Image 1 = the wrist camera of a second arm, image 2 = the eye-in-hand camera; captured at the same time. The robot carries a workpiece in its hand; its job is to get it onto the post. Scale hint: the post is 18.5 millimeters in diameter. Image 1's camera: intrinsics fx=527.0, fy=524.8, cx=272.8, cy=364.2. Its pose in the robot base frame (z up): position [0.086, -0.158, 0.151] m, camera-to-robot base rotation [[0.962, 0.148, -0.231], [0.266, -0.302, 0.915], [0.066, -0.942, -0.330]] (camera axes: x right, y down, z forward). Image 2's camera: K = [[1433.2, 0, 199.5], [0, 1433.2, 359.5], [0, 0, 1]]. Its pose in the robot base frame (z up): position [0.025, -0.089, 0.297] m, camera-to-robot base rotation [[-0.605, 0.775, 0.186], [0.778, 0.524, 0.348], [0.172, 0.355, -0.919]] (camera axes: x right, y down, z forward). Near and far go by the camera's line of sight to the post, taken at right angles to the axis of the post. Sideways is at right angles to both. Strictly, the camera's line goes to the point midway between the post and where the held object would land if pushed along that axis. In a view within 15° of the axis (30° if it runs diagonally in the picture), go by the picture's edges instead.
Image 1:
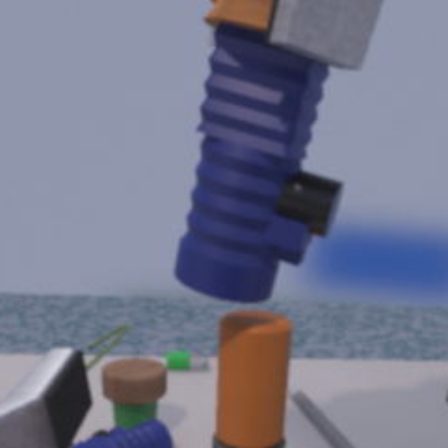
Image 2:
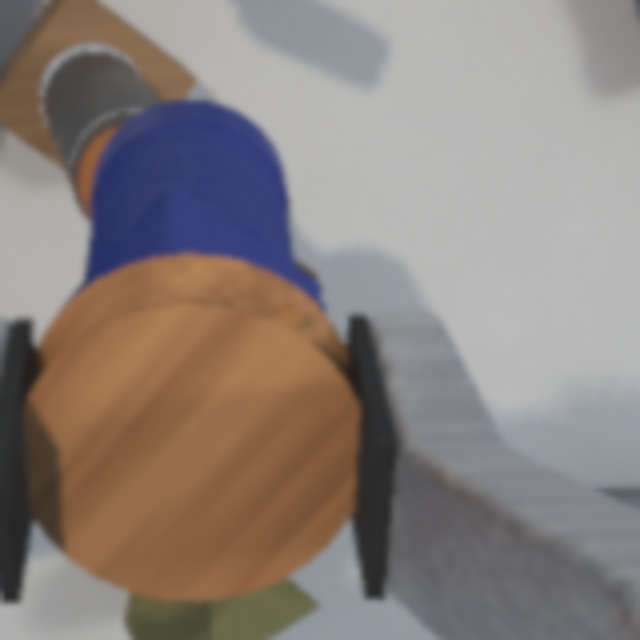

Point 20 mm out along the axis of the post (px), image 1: [261, 236]

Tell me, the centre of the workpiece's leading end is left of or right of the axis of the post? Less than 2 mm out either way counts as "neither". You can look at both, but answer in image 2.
Right
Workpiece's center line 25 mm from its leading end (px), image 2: [190, 279]

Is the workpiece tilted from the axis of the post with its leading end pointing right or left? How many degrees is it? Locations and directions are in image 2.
12 deg right

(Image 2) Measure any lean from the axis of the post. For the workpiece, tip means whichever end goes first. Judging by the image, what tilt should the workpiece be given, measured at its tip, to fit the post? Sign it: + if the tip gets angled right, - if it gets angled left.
-12°
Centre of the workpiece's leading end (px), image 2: [189, 191]
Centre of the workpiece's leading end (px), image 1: [223, 284]
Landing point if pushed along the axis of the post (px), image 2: [179, 175]
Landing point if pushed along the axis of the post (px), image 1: [221, 317]

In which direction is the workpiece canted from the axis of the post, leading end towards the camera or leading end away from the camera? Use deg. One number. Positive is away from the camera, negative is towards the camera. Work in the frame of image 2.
-2
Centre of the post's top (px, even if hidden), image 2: [171, 240]

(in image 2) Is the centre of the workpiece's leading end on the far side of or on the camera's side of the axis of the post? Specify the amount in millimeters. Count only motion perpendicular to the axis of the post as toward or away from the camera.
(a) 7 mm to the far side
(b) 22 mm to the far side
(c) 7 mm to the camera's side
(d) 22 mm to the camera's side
c
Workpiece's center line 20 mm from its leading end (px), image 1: [242, 200]
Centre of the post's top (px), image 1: [256, 317]
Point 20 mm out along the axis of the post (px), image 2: [197, 287]

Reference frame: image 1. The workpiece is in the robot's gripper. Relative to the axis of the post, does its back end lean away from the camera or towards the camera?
Towards
